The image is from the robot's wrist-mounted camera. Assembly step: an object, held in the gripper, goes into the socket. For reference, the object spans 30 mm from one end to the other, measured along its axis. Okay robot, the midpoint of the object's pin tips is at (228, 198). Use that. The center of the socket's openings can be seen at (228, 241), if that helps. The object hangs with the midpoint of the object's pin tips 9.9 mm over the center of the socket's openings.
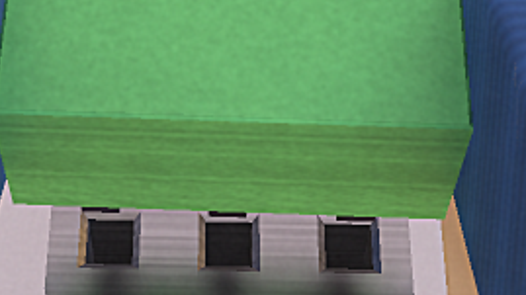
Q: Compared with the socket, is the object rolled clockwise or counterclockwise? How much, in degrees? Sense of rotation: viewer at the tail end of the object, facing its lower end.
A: Clockwise, 1°
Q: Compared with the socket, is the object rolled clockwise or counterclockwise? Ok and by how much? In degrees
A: Clockwise, 1°
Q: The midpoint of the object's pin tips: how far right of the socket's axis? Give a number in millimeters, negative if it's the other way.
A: -0.2
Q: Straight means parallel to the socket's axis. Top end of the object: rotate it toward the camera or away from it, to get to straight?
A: Away
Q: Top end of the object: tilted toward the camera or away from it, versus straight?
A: Toward
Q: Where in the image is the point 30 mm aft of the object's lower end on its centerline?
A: (231, 46)
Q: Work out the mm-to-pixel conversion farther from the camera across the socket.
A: 9.5
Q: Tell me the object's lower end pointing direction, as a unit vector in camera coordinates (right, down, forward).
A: [0.02, 0.61, 0.79]
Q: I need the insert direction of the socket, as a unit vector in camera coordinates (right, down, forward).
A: [0.02, 0.63, 0.77]
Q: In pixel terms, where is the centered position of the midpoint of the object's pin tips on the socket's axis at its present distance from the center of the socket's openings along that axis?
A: (230, 198)
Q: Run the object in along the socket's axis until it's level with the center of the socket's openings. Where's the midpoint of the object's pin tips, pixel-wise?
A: (227, 241)
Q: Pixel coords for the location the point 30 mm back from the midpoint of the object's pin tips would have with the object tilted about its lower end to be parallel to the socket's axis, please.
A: (231, 36)
